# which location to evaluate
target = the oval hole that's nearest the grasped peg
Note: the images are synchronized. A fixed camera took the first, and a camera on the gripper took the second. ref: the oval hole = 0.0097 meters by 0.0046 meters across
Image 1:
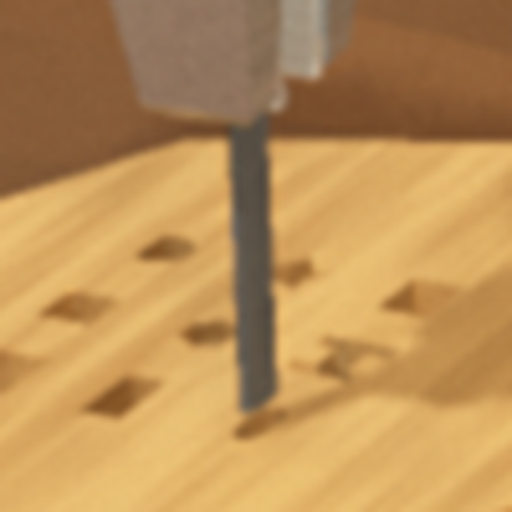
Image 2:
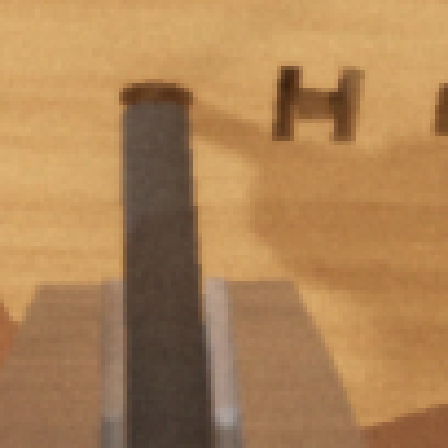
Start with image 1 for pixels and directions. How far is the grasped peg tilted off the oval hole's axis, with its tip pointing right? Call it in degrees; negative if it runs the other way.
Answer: -2

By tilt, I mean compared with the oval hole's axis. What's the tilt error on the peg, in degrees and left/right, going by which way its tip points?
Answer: 2° left

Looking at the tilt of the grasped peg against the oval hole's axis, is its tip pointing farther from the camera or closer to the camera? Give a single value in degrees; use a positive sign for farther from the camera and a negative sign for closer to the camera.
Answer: 1

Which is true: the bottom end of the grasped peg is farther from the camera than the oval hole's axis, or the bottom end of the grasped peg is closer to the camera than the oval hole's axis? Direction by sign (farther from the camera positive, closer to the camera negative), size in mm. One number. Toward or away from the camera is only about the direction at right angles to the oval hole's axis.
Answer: -0.3

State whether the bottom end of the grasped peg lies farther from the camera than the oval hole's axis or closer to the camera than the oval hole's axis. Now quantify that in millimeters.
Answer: 0.3 mm closer

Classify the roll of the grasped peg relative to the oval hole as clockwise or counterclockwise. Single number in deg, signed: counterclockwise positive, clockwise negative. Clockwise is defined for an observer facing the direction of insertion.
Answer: 4
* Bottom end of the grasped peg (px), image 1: (258, 399)
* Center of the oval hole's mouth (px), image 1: (259, 423)
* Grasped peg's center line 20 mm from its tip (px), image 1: (253, 253)
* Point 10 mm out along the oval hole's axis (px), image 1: (253, 351)
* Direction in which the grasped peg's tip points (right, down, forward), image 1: [-0.06, 0.89, 0.46]
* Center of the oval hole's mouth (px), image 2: (156, 98)
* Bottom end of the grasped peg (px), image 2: (154, 114)
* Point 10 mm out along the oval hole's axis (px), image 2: (157, 138)
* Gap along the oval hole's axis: 3.6 mm
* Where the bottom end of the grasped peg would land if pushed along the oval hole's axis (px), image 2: (154, 100)
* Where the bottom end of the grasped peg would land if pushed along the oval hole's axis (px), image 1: (260, 424)
